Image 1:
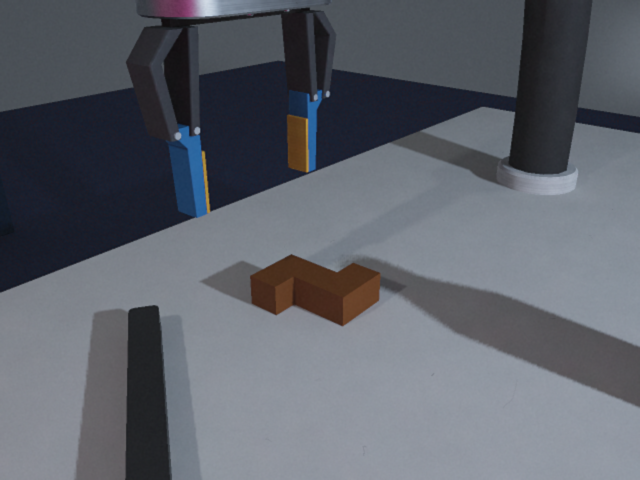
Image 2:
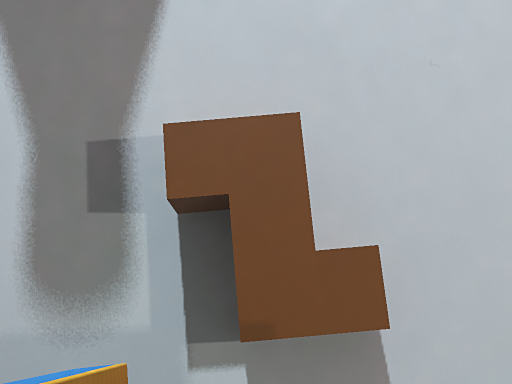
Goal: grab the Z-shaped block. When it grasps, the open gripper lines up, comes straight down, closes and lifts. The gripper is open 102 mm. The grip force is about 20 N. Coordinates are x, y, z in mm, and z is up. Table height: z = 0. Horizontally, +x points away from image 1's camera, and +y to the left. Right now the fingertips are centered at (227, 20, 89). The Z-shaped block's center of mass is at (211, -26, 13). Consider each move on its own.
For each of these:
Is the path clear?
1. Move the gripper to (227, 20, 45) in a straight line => Yes
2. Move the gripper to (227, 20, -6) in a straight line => No
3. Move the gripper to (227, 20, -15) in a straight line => No
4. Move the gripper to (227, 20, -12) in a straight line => No
